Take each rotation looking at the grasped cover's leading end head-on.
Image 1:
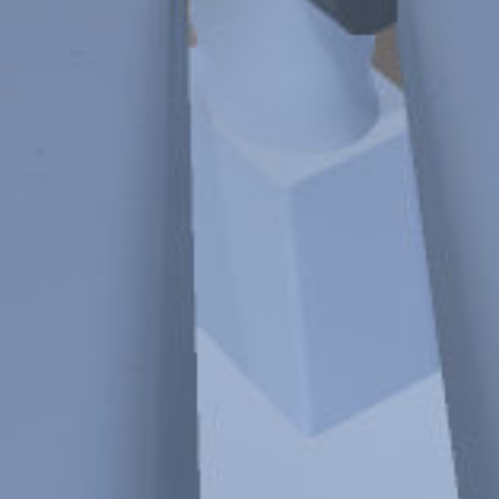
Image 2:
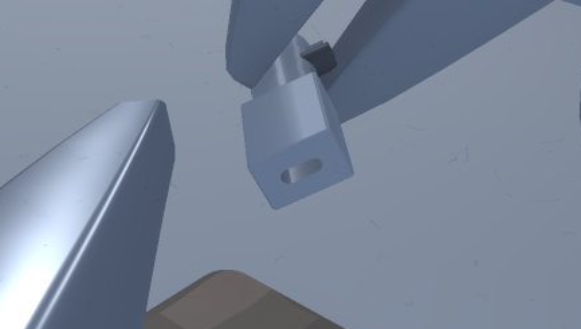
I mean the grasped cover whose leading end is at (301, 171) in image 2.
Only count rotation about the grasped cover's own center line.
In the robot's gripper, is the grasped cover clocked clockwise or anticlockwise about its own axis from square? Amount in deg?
Clockwise, 30.3°
